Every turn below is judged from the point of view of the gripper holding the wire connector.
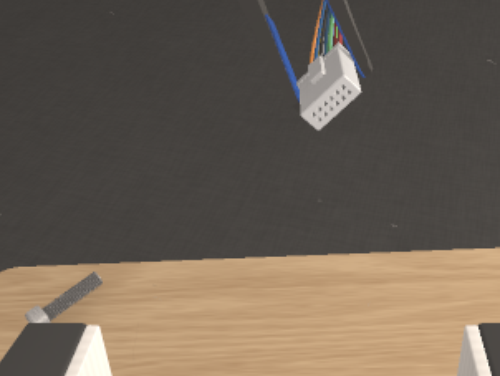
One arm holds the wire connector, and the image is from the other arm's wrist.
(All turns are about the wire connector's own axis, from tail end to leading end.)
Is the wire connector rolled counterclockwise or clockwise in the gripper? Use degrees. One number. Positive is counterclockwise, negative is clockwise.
-17
